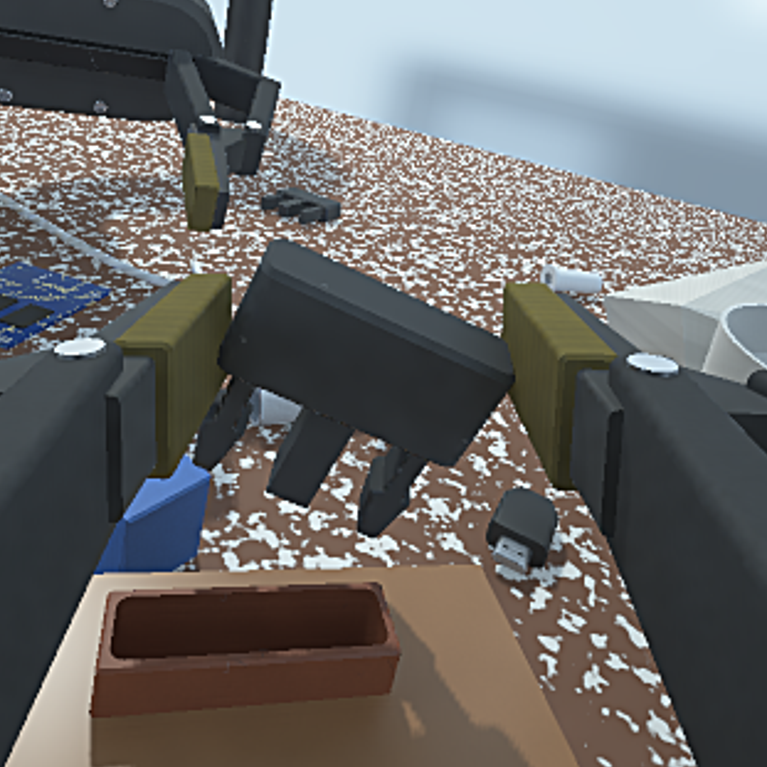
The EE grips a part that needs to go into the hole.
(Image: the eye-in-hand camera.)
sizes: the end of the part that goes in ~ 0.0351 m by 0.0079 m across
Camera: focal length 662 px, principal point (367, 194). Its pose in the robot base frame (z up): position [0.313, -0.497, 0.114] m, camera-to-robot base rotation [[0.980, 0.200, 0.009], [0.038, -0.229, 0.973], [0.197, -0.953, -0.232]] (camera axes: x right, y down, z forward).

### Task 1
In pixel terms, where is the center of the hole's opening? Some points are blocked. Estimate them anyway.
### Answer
(255, 620)

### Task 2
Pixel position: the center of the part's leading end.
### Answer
(289, 483)

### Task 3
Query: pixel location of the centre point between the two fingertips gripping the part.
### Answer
(366, 326)

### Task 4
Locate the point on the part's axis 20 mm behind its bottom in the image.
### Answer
(341, 394)

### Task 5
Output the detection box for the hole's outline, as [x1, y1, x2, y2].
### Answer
[107, 587, 391, 661]

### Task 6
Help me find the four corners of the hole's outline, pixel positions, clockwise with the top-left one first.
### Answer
(117, 596), (374, 587), (391, 644), (107, 661)

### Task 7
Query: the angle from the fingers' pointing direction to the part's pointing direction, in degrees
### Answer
75

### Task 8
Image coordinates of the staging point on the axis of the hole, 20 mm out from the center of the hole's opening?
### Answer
(279, 495)

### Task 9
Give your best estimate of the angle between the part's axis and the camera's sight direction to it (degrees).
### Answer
45

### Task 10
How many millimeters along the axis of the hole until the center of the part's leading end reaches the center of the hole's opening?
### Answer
7.4 mm

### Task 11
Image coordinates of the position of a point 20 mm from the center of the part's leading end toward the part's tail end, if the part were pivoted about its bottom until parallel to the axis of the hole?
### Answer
(311, 372)

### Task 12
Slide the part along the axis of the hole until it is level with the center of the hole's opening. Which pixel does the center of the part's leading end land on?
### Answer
(281, 521)

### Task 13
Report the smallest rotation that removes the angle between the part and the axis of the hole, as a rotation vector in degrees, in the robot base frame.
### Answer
[-9, -15, 0]

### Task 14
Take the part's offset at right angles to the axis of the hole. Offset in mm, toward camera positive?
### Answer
-19.0 mm

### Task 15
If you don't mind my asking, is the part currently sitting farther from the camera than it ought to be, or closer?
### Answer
farther

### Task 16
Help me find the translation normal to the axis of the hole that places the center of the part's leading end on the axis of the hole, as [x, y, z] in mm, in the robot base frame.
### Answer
[-0.5, -19.1, 0.0]

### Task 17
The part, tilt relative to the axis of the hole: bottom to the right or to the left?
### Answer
Left

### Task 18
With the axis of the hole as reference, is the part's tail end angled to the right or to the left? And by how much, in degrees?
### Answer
15 deg right

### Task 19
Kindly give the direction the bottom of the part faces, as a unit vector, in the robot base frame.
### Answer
[-0.26, 0.16, -0.95]

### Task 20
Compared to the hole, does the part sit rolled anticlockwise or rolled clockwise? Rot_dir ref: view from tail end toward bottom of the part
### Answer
Clockwise

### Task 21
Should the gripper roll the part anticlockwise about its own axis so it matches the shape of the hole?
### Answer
Yes

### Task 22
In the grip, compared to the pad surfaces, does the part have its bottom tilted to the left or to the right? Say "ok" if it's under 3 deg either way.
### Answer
Left

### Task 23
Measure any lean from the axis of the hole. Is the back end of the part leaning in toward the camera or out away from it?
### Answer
toward

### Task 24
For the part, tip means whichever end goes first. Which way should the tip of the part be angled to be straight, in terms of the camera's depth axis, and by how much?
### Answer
Toward the camera, 10°

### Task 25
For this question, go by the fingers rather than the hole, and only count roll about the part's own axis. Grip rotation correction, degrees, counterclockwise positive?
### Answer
+4°

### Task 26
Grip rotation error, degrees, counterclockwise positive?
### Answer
-4°

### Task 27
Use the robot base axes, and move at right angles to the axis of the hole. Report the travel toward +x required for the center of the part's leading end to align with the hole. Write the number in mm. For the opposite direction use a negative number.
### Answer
-0.5
